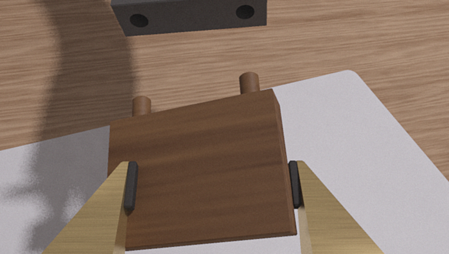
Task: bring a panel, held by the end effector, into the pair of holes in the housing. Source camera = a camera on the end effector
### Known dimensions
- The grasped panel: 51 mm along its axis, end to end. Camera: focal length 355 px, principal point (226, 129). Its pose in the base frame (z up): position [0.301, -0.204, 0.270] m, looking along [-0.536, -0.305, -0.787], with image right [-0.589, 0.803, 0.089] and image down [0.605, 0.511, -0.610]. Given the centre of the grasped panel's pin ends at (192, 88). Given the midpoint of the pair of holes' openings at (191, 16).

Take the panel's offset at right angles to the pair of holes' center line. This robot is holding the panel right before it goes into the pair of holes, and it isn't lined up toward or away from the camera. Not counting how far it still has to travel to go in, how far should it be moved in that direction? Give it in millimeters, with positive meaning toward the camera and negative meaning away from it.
+4.8 mm
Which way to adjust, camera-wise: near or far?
Near.
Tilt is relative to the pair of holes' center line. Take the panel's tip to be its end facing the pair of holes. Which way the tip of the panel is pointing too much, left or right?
It points too much to the left.
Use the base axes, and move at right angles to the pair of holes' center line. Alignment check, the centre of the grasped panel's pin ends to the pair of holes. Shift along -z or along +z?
+z
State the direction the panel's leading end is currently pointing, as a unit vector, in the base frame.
[-0.72, -0.64, 0.28]
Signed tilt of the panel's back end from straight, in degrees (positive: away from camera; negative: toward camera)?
+7°
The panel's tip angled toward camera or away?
toward
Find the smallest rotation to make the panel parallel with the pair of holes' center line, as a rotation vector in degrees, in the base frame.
[4, -6, -3]
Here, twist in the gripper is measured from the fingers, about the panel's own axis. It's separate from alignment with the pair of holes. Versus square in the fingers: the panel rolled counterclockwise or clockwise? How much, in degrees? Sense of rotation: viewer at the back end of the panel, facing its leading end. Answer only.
counterclockwise, 20°
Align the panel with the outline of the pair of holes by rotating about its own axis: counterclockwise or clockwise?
clockwise
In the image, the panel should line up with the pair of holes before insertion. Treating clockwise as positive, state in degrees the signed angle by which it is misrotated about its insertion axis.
-13°
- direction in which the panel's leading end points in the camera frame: [-0.07, -0.93, 0.36]
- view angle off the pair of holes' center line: 44°
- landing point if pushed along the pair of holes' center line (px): (194, 26)
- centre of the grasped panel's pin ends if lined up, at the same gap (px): (189, 79)
